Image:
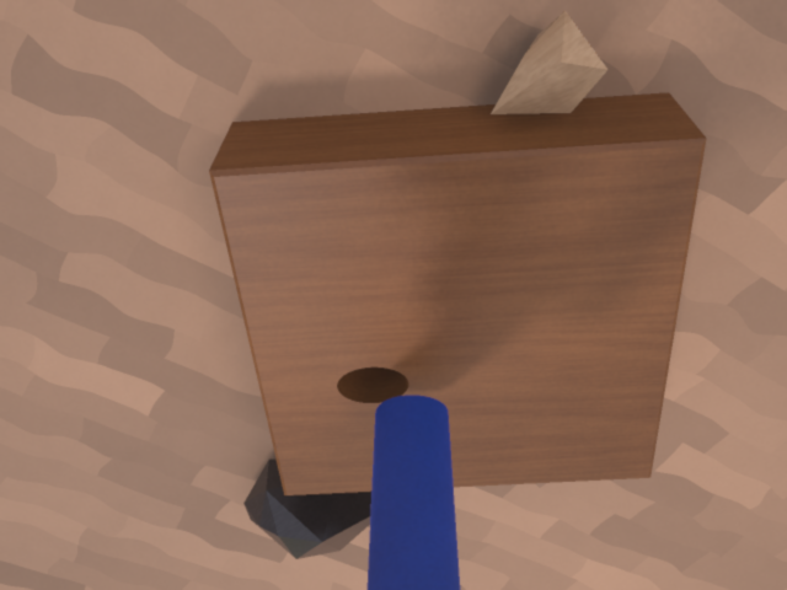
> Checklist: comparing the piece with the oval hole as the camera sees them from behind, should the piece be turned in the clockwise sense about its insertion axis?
No

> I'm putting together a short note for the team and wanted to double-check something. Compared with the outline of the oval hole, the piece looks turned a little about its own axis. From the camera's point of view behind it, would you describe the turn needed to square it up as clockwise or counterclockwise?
Counterclockwise

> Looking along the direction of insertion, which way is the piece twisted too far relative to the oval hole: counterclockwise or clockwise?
clockwise

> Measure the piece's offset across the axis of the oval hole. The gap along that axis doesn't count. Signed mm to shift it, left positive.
7.8 mm

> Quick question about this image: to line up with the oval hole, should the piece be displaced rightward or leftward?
It should be displaced leftward.

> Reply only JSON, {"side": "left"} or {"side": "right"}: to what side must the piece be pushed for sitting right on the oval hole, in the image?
{"side": "left"}
